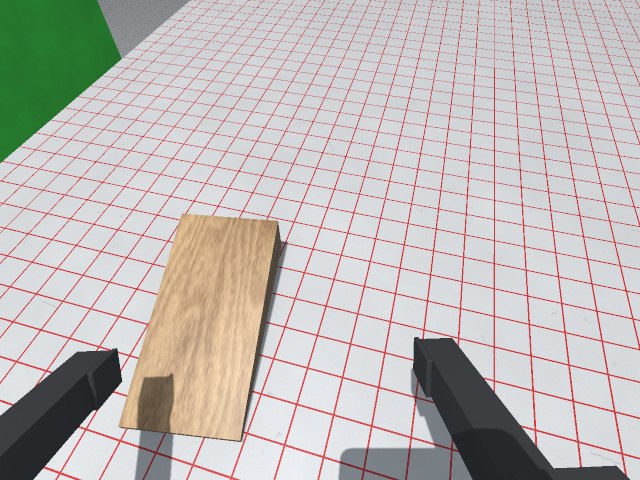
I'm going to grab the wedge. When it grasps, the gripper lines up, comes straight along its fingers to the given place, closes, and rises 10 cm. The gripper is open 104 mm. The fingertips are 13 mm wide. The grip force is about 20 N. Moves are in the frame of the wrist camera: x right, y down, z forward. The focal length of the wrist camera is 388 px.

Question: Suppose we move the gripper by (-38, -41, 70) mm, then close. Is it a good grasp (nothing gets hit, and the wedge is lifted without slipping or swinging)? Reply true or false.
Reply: true
